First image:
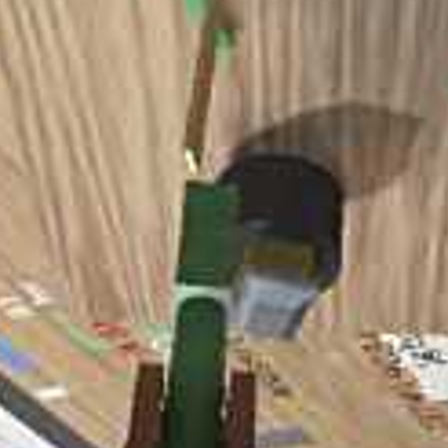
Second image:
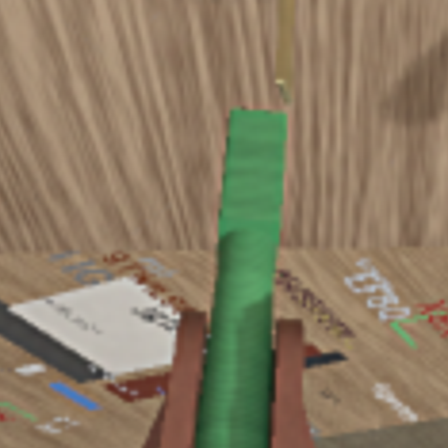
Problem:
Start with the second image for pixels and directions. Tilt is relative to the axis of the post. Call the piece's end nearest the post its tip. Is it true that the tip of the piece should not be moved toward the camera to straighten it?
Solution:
No

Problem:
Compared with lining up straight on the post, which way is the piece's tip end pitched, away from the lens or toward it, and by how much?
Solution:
Away from the lens, 2°

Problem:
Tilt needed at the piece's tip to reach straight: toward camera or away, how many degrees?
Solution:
Toward, 2°

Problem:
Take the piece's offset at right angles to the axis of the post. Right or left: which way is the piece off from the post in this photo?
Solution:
It's off to the left.

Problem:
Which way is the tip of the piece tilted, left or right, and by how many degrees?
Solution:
Right, 2 degrees

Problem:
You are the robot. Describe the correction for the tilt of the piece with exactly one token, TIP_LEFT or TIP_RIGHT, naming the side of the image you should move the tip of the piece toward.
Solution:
TIP_LEFT

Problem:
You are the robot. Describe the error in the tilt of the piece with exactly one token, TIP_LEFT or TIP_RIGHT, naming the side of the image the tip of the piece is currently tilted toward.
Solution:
TIP_RIGHT

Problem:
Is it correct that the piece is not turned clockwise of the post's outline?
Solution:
No

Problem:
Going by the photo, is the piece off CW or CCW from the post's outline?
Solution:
It's off 16° CW.
